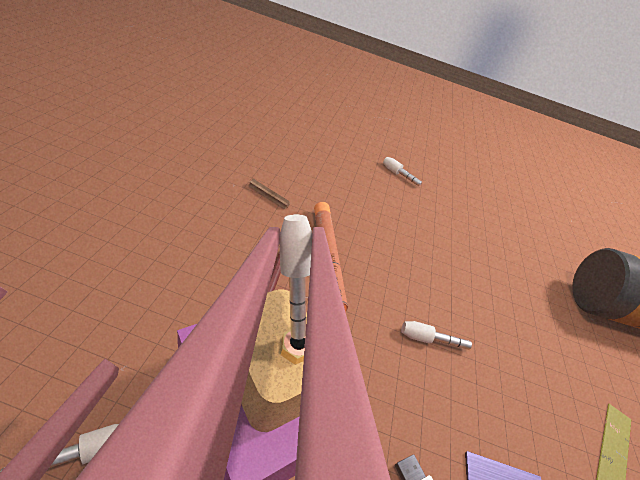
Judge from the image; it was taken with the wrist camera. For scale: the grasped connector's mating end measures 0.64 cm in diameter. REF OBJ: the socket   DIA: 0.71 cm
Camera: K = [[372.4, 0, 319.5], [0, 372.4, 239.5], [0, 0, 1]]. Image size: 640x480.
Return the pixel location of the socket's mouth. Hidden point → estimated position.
(298, 342)

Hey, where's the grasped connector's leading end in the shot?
(298, 336)

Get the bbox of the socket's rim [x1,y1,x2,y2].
[289, 334, 306, 350]

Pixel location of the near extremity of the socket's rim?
(295, 349)

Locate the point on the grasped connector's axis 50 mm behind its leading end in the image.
(295, 221)

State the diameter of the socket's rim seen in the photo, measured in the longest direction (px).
17 px

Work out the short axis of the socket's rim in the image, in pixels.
15 px

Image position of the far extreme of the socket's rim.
(300, 335)

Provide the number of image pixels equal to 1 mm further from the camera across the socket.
2.1

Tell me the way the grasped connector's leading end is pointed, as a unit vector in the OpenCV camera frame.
[0.00, 0.94, 0.35]

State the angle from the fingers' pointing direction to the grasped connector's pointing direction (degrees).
90°

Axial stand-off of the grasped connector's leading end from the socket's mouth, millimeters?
2.9 mm

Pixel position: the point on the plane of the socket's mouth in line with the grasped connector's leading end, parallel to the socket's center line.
(297, 340)

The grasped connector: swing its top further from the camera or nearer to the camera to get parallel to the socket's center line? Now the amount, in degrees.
Nearer, 20°

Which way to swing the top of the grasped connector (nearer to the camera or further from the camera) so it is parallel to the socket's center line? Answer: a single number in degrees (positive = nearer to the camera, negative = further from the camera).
20

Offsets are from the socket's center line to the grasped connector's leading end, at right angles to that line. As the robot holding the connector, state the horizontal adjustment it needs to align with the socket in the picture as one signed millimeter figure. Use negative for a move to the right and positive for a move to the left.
-0.7 mm

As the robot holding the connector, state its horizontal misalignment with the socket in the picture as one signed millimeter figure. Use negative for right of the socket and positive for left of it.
+0.7 mm

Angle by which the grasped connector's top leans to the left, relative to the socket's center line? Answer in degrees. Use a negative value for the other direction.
19

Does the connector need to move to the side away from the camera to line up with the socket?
No

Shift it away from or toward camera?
Toward

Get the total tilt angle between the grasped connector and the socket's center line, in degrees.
27°
